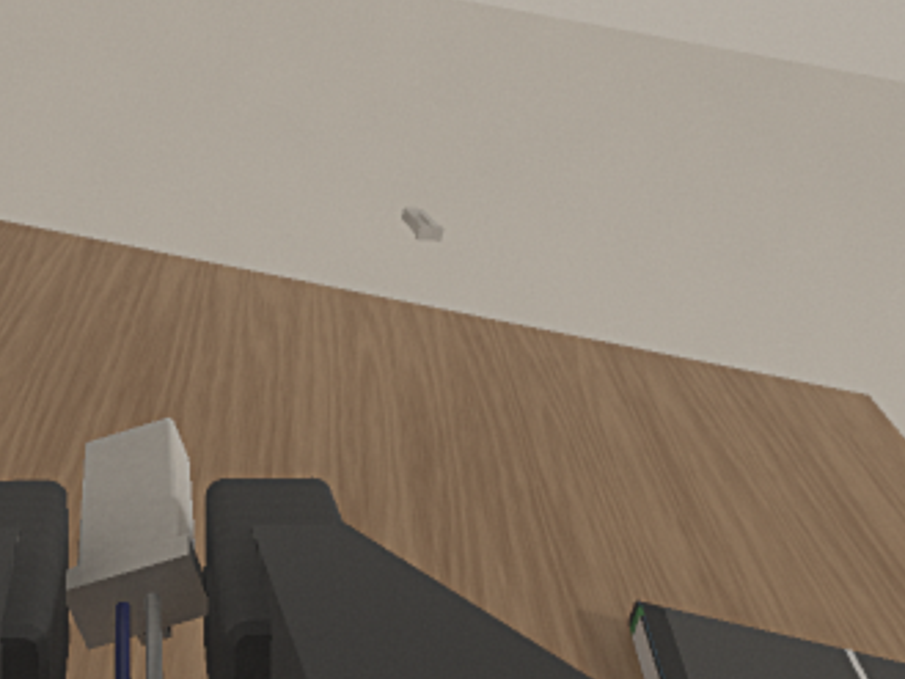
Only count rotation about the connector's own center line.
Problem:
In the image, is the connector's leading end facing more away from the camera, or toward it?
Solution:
Away
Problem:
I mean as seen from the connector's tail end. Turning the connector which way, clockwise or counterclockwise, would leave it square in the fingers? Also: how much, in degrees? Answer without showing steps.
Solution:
19° clockwise
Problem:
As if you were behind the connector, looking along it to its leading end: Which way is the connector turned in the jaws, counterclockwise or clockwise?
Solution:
Counterclockwise
